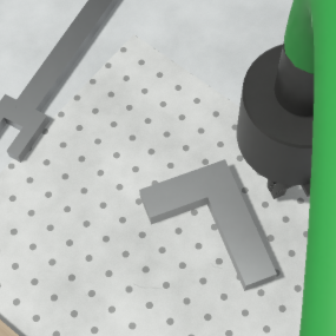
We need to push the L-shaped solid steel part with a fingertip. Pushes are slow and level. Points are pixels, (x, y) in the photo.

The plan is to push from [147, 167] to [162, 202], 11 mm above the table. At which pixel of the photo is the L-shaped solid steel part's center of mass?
[215, 215]

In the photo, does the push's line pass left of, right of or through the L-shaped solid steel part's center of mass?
Left of it

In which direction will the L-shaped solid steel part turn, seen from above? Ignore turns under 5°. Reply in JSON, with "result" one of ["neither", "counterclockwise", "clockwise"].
{"result": "counterclockwise"}
